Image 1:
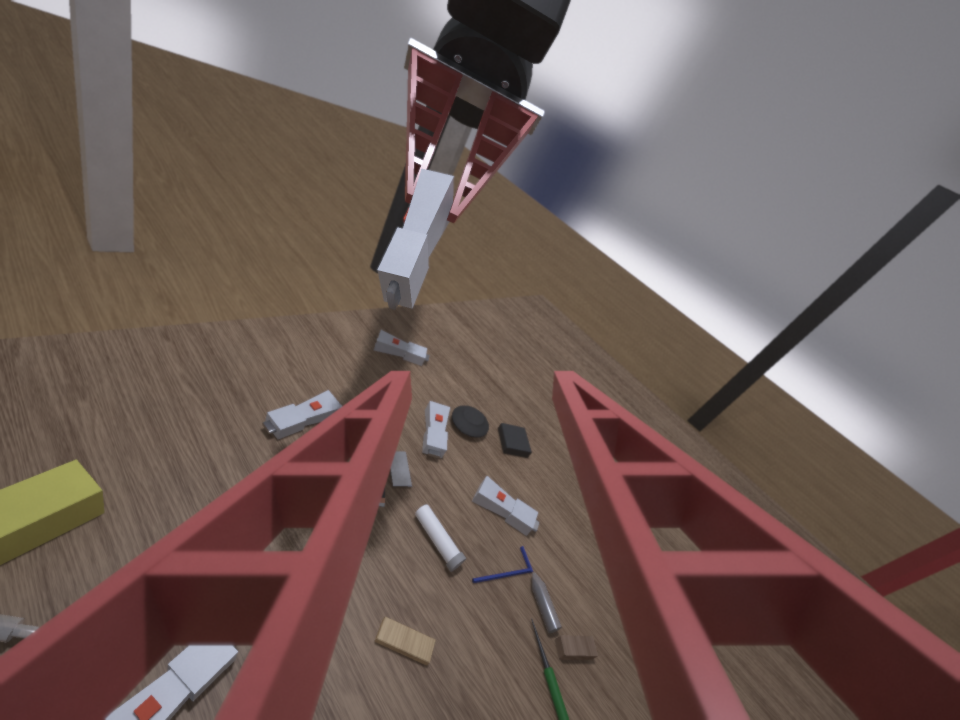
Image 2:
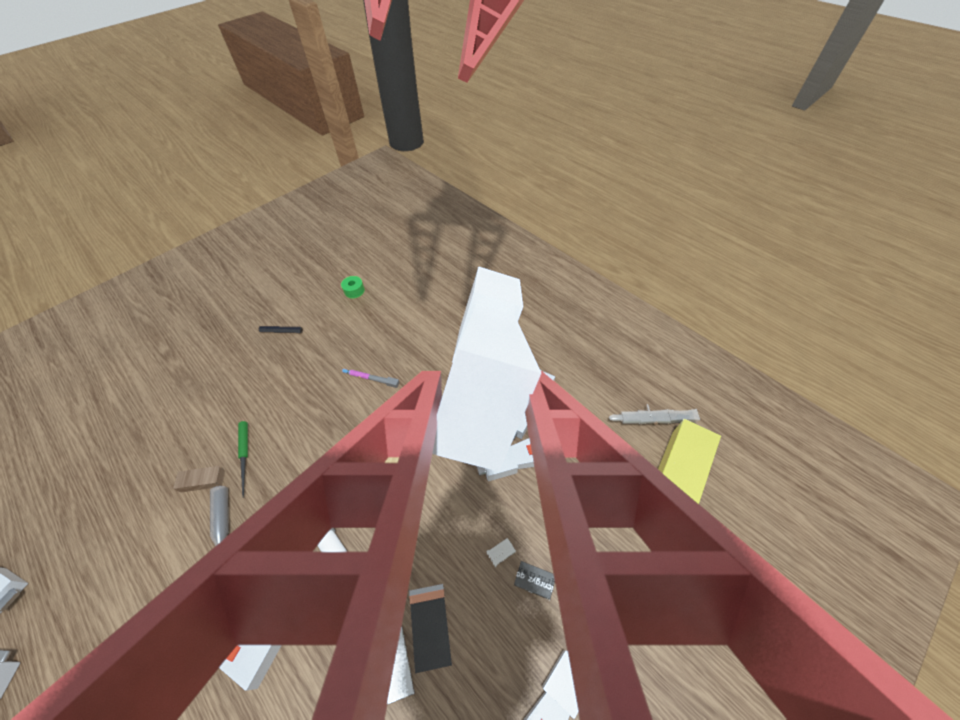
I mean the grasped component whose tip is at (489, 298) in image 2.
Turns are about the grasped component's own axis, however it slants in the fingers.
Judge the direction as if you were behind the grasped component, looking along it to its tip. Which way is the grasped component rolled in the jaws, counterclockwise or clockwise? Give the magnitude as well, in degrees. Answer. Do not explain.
Clockwise, 17.0°

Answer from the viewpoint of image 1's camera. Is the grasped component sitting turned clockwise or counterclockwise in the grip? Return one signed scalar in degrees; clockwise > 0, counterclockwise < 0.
-17.0

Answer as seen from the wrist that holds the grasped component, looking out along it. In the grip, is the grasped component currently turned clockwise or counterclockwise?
Clockwise

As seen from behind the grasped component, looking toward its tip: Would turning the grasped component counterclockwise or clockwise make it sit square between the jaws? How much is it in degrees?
Counterclockwise, 17.0°
